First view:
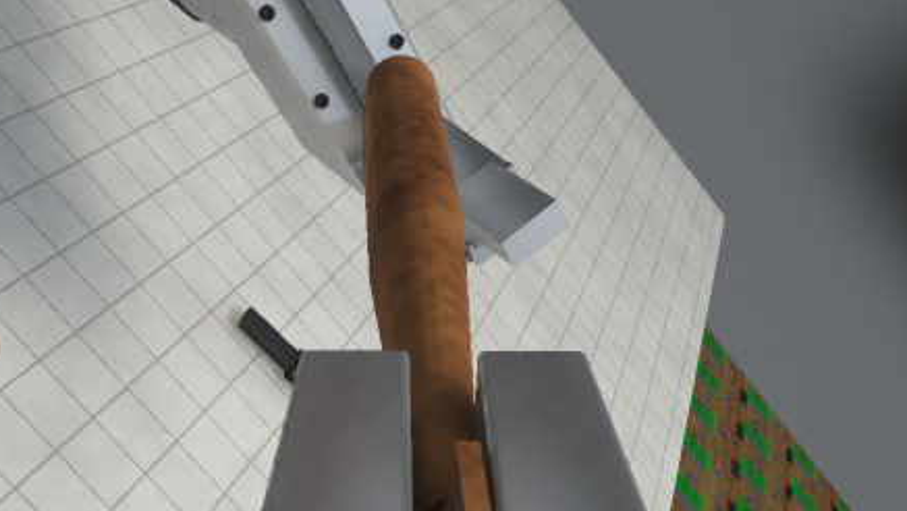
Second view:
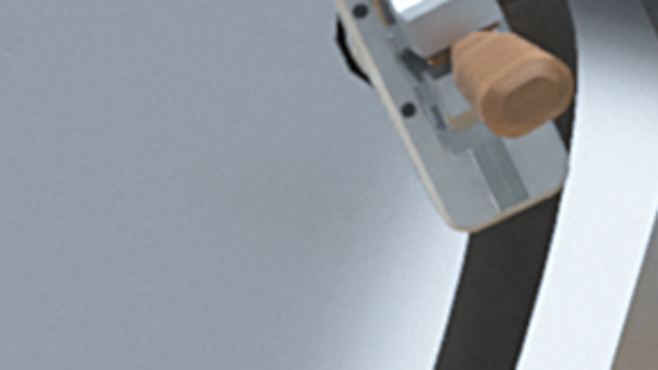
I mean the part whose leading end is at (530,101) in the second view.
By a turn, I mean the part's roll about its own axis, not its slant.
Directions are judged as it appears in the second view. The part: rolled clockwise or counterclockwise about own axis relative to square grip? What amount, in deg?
6° counterclockwise
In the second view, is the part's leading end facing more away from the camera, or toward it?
toward
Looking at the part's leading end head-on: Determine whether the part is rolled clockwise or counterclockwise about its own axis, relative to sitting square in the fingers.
counterclockwise
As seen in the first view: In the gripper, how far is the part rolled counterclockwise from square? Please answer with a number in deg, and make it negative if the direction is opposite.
-6
